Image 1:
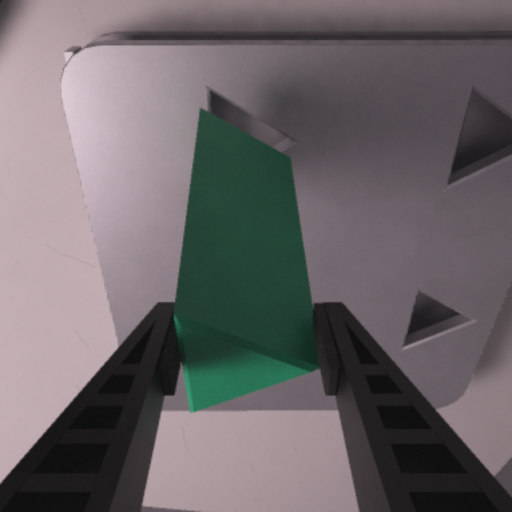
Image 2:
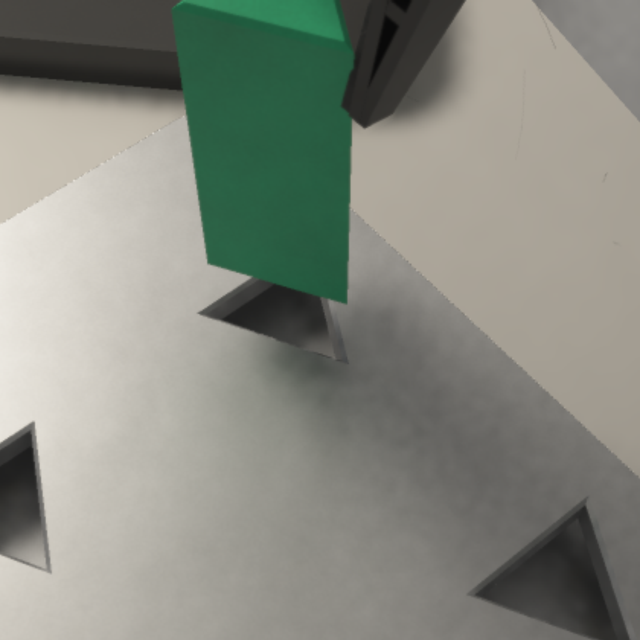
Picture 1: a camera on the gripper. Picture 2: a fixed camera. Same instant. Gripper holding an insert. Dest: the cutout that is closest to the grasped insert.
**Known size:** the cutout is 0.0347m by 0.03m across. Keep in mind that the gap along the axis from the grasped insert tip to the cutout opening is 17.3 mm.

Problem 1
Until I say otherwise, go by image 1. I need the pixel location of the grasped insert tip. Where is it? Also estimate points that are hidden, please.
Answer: [232, 156]

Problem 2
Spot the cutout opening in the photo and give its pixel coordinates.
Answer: [239, 142]

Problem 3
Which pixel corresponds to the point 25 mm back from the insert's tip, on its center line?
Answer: [232, 197]

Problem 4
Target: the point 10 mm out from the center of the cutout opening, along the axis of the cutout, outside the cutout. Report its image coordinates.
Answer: [239, 151]

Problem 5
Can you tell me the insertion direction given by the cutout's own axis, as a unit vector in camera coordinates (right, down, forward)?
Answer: [-0.01, -0.63, 0.78]

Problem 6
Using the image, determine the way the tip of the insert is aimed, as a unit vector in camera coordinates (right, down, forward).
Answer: [-0.02, -0.73, 0.68]

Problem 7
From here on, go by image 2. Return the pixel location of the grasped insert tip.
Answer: [290, 251]

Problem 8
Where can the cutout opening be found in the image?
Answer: [287, 303]

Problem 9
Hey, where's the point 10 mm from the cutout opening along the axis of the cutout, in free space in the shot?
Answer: [290, 278]

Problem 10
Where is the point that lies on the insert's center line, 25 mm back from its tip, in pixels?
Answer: [288, 192]

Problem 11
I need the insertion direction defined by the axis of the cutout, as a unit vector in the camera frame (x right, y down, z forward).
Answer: [-0.02, 0.53, 0.85]

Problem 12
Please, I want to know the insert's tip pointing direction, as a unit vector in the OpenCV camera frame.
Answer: [0.08, 0.45, 0.89]

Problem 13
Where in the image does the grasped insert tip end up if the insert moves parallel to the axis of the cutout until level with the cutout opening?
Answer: [285, 294]

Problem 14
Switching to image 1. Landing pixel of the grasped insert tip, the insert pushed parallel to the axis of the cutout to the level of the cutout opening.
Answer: [233, 138]

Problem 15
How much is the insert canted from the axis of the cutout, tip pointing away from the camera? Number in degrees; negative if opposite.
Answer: -8

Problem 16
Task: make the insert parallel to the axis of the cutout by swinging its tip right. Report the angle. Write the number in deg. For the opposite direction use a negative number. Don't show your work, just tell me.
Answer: 1

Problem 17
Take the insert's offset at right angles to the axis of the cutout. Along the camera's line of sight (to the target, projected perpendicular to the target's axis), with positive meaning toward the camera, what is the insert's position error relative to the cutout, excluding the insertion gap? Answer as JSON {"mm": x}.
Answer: {"mm": 1}

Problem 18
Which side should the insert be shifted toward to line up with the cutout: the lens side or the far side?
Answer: the far side

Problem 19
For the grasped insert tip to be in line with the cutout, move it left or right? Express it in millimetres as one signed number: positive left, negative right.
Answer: -2

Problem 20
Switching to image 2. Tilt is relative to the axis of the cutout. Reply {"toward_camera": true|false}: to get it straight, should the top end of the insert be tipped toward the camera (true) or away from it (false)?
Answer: {"toward_camera": false}
